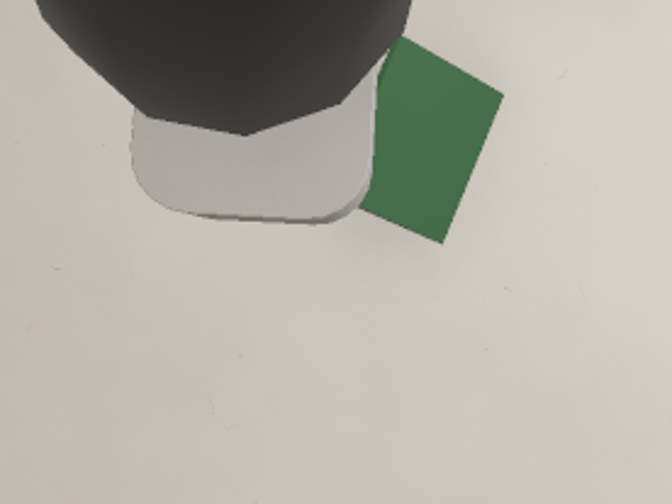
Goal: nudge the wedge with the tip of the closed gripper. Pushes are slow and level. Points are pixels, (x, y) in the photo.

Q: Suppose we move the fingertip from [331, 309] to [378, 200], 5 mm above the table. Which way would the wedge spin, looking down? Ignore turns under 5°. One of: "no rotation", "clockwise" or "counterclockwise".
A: no rotation
